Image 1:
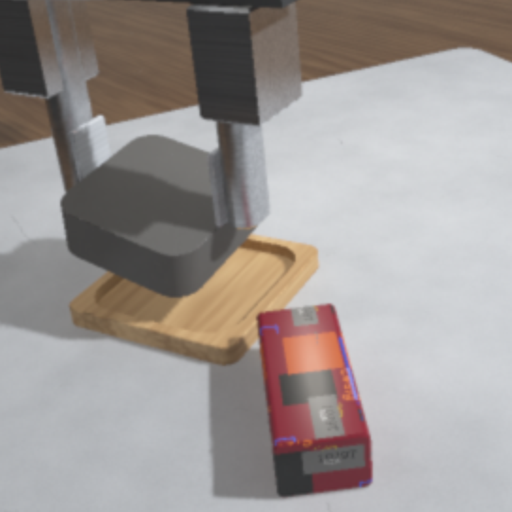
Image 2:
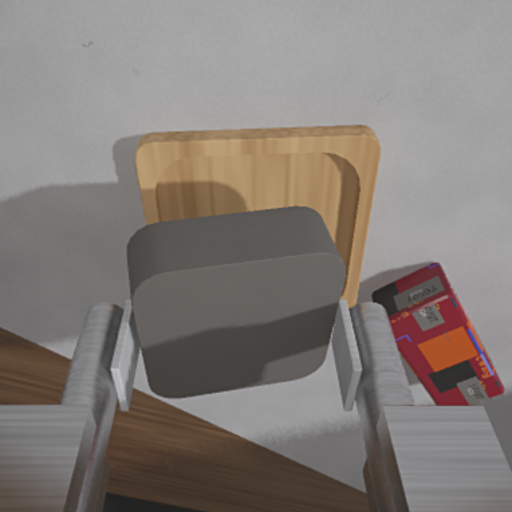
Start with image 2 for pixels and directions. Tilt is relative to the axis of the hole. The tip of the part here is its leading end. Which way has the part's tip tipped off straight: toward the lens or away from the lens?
Toward the lens, by 7.1°.
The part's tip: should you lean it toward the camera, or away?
away
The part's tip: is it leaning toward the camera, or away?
toward
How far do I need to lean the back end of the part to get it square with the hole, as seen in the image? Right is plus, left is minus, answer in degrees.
-11.1°
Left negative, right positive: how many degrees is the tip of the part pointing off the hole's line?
-11.1°
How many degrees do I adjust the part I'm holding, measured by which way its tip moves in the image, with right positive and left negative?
11.1°
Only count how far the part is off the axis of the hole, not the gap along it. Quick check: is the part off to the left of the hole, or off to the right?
It's off to the left.
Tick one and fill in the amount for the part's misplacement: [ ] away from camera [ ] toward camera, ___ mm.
Away from camera, 2.8 mm
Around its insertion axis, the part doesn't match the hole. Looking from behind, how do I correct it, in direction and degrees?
Counter-clockwise by 1.9°
